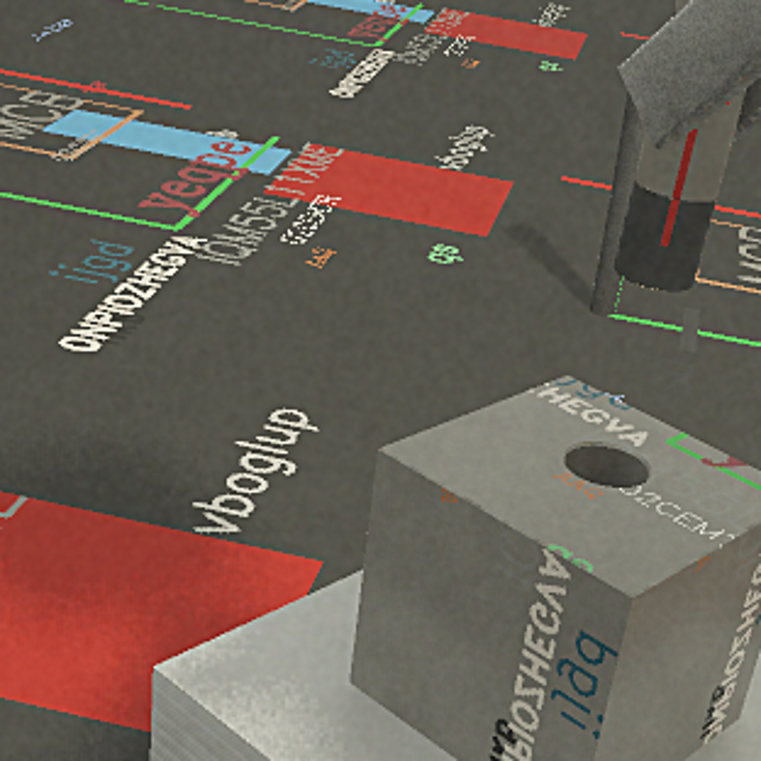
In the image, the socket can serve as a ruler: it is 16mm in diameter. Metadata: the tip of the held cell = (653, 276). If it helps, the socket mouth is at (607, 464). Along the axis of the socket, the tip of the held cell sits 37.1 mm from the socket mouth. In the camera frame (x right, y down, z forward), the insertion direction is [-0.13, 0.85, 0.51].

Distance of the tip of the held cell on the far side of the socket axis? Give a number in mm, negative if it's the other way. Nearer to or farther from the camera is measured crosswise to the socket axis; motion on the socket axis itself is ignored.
1.3
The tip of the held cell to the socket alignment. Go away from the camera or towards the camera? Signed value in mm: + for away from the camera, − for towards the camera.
-1.3
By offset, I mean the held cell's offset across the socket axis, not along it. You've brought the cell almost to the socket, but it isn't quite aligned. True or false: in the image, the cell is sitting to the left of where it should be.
False
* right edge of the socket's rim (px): (649, 473)
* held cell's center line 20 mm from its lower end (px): (681, 164)
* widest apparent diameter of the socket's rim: 86 px
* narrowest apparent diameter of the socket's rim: 40 px
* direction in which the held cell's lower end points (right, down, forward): [-0.17, 0.86, 0.48]
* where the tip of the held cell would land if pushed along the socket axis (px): (612, 461)
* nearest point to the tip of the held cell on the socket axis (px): (647, 278)
